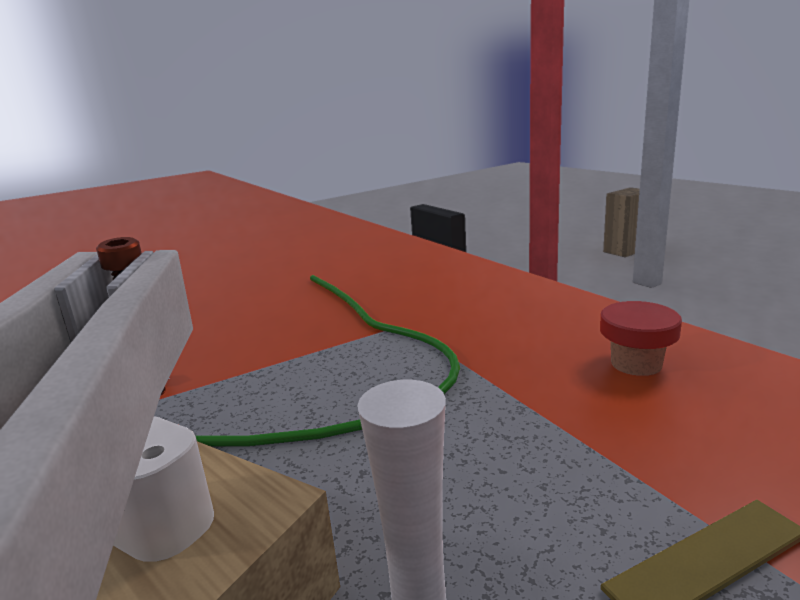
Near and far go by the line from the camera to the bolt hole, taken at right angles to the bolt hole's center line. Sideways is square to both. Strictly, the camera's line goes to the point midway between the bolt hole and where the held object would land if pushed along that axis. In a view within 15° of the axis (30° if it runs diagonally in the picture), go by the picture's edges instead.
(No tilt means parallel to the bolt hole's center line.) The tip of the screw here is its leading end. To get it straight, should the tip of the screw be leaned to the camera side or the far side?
Lean it 5.5° to the camera side.
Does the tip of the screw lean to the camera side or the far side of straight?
It leans to the far side, by 5.5°.
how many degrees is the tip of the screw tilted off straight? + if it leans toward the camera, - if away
-5.5°
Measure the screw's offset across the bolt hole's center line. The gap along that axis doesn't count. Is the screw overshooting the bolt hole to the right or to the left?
right
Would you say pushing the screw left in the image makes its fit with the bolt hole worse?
No
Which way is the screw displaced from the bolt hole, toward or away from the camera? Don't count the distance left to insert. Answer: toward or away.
toward
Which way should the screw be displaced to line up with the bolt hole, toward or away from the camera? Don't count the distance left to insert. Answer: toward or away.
away
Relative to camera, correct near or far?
Far
